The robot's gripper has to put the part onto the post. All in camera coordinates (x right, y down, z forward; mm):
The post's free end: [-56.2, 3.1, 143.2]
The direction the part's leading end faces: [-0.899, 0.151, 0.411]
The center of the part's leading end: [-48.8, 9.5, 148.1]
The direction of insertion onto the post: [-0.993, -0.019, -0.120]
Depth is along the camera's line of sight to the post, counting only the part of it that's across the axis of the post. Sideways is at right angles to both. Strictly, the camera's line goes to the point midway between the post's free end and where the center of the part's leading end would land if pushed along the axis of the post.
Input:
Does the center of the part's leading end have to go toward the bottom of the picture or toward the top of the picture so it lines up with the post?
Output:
Up
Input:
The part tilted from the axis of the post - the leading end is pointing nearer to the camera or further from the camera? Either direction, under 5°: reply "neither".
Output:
Further
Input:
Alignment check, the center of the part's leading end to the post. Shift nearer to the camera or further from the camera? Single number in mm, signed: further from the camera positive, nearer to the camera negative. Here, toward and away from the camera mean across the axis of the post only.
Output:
-4
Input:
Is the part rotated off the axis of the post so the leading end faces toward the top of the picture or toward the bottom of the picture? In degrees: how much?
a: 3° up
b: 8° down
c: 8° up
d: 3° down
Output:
b
